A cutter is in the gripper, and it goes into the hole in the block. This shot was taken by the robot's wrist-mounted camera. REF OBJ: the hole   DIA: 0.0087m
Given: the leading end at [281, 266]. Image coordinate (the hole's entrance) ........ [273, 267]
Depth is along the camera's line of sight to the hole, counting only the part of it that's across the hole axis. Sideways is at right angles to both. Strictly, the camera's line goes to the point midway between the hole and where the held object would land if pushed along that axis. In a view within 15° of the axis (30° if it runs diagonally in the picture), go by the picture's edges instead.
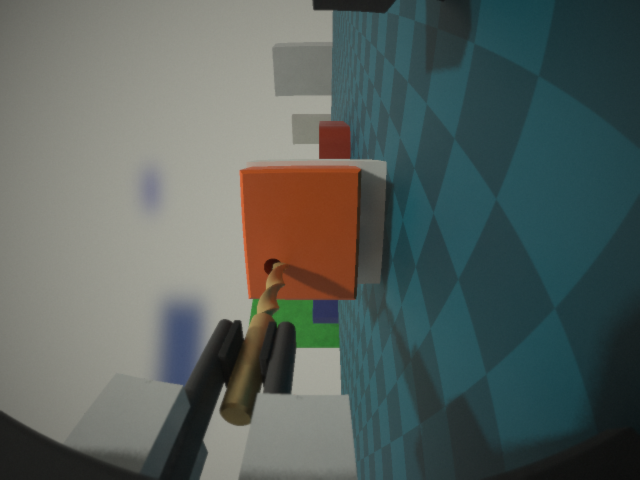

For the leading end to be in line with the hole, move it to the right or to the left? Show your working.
Leading end at [281, 266], hole at [273, 267]
Gap along the axis ≈ 0.1 mm
Pushed straight in, it lands at [281, 265]
Its miss has a component of 6.8 px to the right
Scale that way ≈ 2.27 px/mm
Offset = 6.8 / 2.27 = 3.0 mm
Answer: Left

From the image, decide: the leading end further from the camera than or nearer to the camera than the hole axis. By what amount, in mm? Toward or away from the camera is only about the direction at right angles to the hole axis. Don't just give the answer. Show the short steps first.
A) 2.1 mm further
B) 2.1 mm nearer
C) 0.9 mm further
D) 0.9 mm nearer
Leading end at [281, 266], hole at [273, 267]
Gap along the axis ≈ 0.1 mm
Pushed straight in, it lands at [281, 265]
Its miss has a component of 4.3 px nearer to the camera
Scale that way ≈ 2.09 px/mm
Offset = 4.3 / 2.09 = 2.1 mm
Answer: B
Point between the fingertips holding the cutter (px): [257, 336]
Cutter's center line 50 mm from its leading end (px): [261, 329]
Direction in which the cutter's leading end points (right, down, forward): [0.00, -0.29, 0.96]
